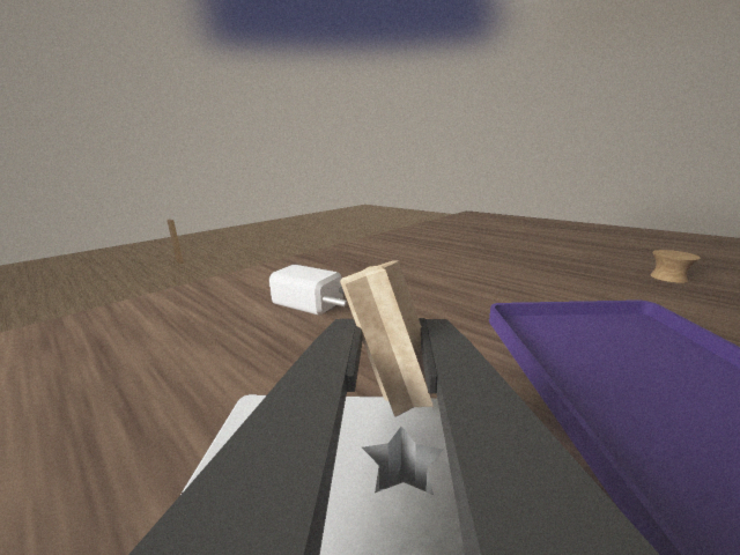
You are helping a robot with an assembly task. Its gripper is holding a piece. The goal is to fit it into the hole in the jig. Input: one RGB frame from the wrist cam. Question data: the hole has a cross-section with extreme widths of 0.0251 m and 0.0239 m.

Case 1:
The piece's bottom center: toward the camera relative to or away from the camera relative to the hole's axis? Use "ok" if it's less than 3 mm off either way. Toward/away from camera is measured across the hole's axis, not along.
Away
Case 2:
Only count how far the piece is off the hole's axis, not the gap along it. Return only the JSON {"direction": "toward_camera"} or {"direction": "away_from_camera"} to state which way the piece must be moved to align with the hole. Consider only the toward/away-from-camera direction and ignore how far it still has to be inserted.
{"direction": "toward_camera"}
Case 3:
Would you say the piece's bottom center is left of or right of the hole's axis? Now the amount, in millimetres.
3.0 mm right
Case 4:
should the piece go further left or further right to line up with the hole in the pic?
further left
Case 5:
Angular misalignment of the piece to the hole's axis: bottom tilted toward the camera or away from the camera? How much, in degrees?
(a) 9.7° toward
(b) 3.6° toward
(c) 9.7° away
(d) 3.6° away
a
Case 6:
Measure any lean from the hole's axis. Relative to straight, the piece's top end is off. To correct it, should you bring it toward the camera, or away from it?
toward
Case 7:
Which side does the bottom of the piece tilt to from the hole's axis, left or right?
Right
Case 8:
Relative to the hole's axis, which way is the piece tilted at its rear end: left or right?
Left
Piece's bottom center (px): [413, 398]
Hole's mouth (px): [402, 459]
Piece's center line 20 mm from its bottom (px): [393, 343]
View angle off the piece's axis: 61.5°
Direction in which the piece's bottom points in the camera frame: [0.34, 0.93, 0.13]
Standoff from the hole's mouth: 8.2 mm
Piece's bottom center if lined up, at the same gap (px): [402, 437]
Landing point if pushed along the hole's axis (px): [413, 418]
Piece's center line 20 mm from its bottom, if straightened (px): [414, 346]
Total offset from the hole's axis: 16.8 mm
